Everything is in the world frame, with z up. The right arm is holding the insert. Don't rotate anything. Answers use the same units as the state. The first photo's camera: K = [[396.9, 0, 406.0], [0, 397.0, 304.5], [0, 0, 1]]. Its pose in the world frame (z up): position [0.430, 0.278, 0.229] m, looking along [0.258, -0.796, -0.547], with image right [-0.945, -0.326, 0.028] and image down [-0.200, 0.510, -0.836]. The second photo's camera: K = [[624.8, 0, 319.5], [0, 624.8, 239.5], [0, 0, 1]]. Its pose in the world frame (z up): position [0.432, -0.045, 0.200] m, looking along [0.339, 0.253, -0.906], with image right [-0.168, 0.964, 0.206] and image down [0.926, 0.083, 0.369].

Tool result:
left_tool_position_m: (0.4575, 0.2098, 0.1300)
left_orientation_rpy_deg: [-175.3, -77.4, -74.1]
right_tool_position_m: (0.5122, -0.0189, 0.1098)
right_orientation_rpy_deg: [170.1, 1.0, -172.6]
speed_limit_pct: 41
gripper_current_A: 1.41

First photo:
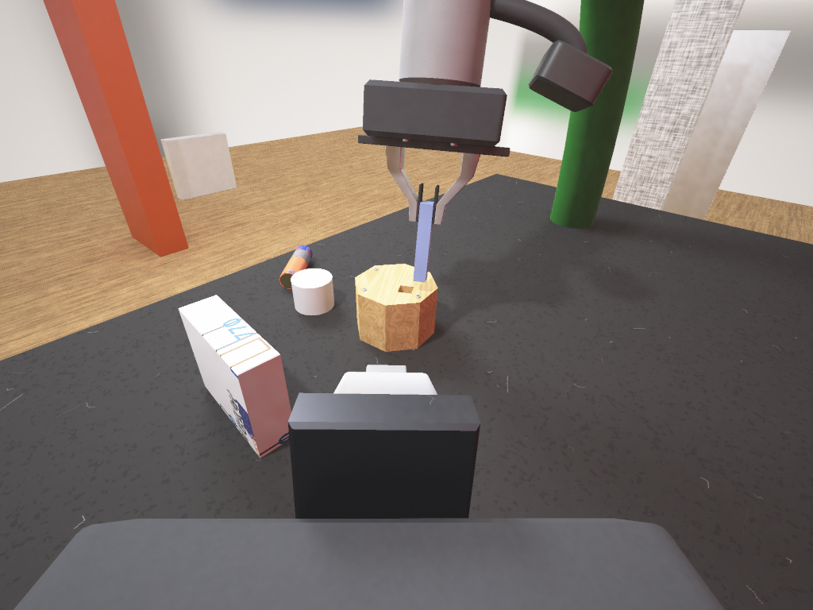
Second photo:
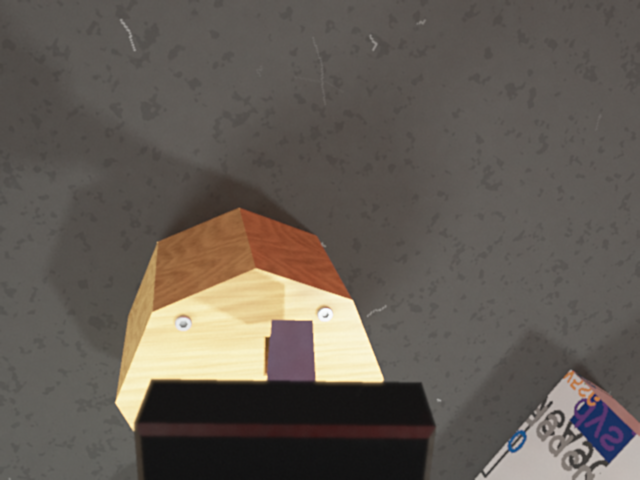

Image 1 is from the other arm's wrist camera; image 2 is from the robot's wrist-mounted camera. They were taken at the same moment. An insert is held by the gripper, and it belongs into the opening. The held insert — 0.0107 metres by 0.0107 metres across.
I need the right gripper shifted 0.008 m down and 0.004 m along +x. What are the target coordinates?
(0.5162, -0.0189, 0.1018)
